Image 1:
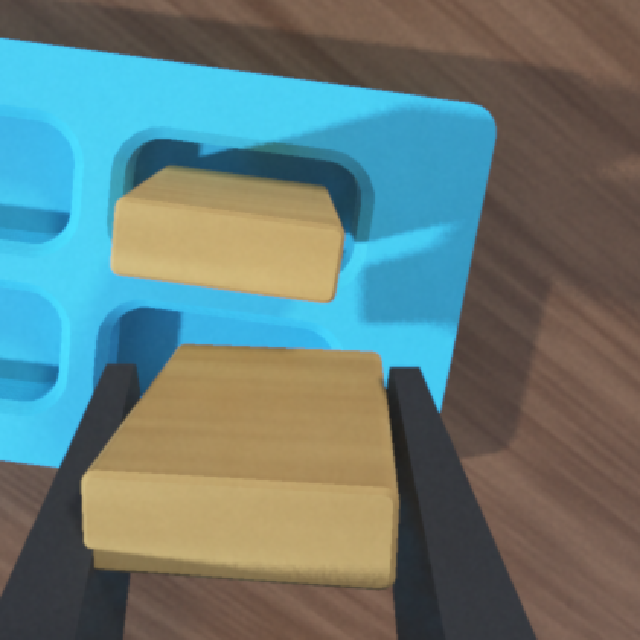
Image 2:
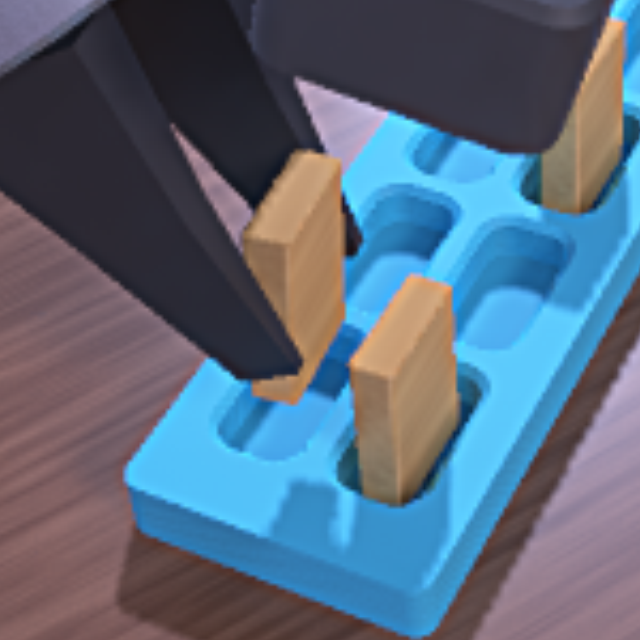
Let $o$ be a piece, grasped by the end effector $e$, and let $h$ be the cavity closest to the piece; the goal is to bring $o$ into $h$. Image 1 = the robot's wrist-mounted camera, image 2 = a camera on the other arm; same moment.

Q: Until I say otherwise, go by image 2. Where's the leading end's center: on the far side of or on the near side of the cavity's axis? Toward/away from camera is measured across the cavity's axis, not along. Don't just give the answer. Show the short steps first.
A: Image 2: leading end at (299, 355), cavity at (290, 385)
Image 1: leading end at (278, 380), cavity at (218, 377)
Let g be the gap along the axis, d the offset away from image 2's camera, and s the offset to the right in image 2
s ≈ 2.0 mm
In image 2 it looks 4.4 mm out along the axis: 0.67 g + 0.74 d = 4.4
In image 1 it looks 6.3 mm across the axis (right is positive): -0.78 d - 0.63 s = 6.3
Solving: g = 17.3 mm, d = -9.7 mm
Answer: near side
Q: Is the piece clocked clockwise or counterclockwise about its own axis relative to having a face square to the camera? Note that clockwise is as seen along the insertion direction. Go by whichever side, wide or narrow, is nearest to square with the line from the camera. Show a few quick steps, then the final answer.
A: Across its leading end, its midline runs from (278, 350) to (319, 361)
Square to the camera, that would run from (277, 356) to (321, 354)
So it's rolled about 23° clockwise
Answer: clockwise
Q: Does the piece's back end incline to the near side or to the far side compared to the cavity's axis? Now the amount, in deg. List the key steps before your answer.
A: Leading end at (299, 355)
30 mm back along its center line: (292, 207)
If it were straight, that would be at (280, 217)
The difference has a component of 8.4 px to the far side
At about 4.59 px/mm, that's 8.4 / 4.59 = 1.8 mm
Its back end leans asin(1.8 / 30) = 3° that way, so its leading end points to the near side
Answer: far side, 3°
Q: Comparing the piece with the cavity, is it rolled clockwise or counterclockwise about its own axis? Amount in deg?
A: counterclockwise, 7°
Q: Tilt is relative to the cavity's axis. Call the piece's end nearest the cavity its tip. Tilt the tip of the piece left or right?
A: Right
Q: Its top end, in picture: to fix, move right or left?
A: left
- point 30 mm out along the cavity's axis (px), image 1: (194, 488)
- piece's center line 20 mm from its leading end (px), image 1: (256, 458)
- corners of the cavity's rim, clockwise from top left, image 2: (292, 312), (372, 339), (288, 463), (205, 433)
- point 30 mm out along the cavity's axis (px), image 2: (273, 257)
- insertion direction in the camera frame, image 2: [0.09, 0.73, 0.68]
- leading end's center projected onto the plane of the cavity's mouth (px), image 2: (308, 427)
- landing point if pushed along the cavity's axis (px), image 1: (278, 333)
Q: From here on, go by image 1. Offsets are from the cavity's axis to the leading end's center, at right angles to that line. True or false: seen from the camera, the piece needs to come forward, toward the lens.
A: False
